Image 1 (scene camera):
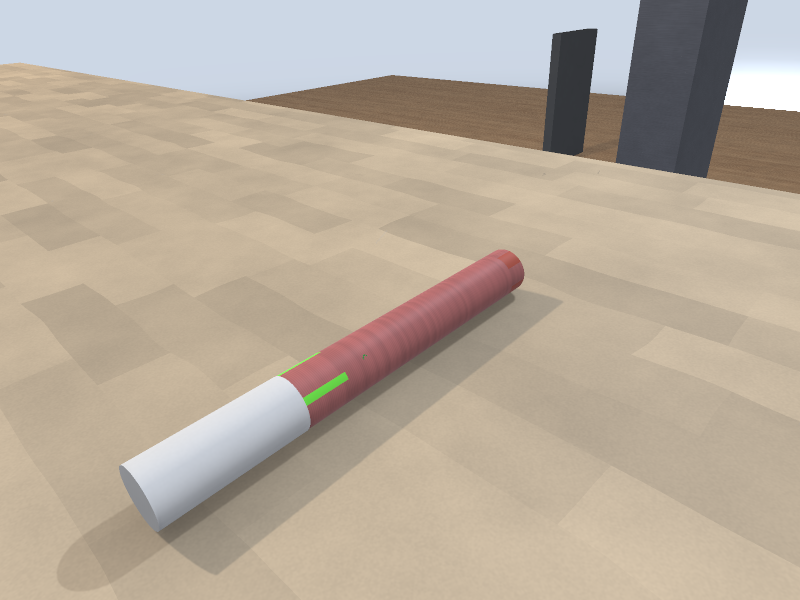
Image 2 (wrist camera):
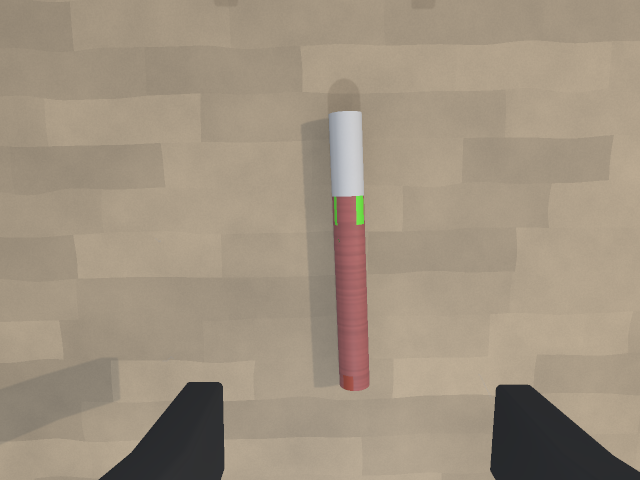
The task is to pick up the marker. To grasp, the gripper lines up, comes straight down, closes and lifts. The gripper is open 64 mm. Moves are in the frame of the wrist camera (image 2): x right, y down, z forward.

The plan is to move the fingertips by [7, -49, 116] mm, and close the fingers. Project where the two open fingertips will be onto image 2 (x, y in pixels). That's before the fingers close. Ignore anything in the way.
[289, 232] and [415, 233]

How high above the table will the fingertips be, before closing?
7 mm

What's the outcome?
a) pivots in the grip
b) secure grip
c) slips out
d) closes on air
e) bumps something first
b
